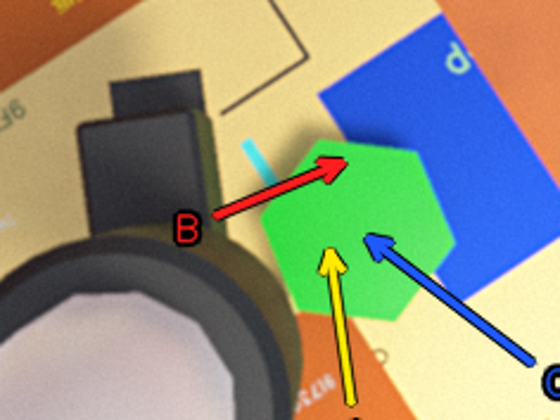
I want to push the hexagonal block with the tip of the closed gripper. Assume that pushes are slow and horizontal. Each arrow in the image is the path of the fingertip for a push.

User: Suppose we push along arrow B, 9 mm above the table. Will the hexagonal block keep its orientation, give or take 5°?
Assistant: No.
